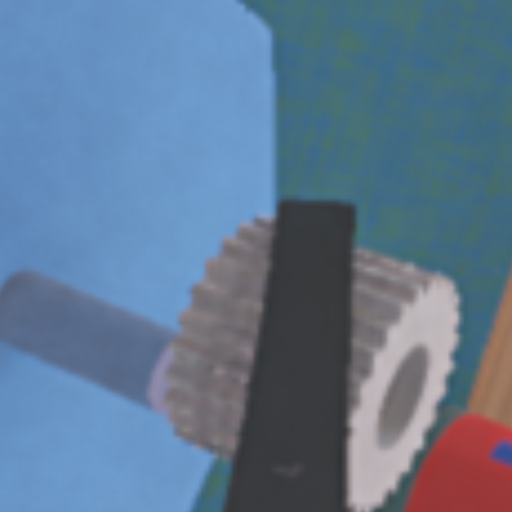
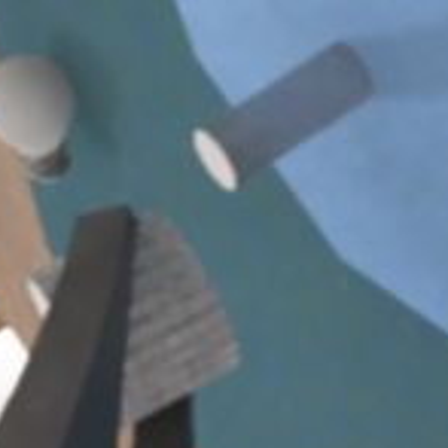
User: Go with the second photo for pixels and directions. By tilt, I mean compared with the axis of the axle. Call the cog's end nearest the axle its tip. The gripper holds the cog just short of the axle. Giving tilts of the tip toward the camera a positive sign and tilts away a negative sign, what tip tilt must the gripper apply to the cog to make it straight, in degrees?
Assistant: -2°
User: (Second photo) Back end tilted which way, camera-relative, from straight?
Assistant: Away from the camera.
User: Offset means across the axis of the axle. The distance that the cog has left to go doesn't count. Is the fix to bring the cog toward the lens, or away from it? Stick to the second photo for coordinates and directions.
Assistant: Toward the lens, 4.9 mm.
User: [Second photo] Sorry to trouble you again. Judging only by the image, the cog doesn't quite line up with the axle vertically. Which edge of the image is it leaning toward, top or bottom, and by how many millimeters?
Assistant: Bottom, 13.7 mm
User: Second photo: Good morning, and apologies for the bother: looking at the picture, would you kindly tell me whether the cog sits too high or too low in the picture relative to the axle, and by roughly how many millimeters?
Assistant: Too low, by 13.7 mm
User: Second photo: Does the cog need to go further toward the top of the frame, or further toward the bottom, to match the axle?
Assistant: Further toward the top
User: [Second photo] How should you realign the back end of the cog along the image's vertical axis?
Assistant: Tilt it down
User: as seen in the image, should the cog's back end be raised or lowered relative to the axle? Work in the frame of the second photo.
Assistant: it should be lowered.
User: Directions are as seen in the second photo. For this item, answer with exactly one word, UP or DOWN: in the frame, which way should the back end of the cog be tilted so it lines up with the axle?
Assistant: DOWN
